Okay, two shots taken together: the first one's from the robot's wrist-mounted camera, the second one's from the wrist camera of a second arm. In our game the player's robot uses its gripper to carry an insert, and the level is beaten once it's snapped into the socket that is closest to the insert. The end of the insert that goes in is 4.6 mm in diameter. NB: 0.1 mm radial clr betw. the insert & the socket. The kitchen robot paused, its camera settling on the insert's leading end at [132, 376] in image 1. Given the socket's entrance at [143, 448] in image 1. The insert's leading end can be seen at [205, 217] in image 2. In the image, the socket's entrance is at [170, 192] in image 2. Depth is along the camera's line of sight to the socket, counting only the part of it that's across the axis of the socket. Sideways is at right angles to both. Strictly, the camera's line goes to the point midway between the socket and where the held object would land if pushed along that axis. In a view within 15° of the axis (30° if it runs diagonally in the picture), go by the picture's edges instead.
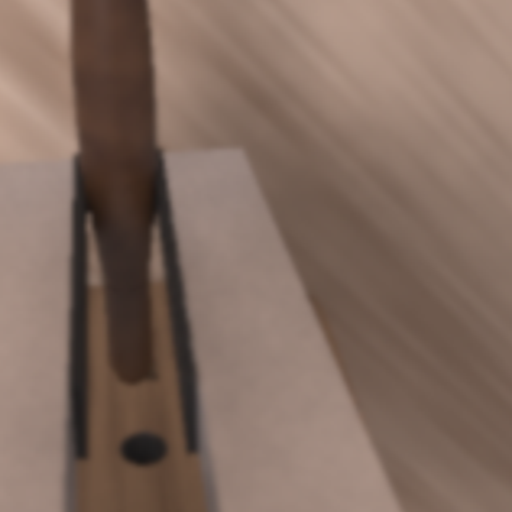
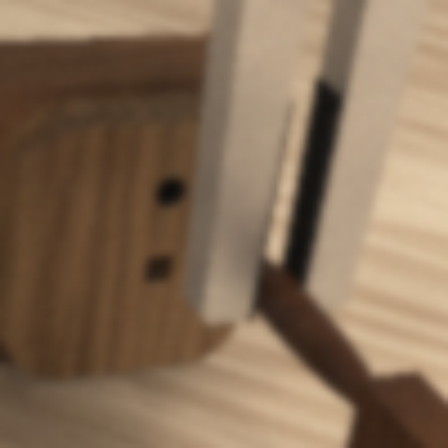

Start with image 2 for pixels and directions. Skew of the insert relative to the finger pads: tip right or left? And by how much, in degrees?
0°
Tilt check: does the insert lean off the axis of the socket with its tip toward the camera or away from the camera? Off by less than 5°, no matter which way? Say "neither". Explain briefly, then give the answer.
If it were straight, the insert would be seen about 39° from end-on
It's seen about 39° from end-on
Its tail end leans 39 - 39 = 0°
Answer: neither
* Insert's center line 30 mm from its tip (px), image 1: [114, 99]
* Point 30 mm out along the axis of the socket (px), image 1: [128, 199]
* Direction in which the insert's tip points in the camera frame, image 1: [0.08, 0.89, 0.45]
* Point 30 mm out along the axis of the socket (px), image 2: [260, 290]
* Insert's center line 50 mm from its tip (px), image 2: [375, 405]
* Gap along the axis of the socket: 10.4 mm
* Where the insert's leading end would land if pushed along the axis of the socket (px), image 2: [176, 185]
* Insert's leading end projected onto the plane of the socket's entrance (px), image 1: [137, 455]
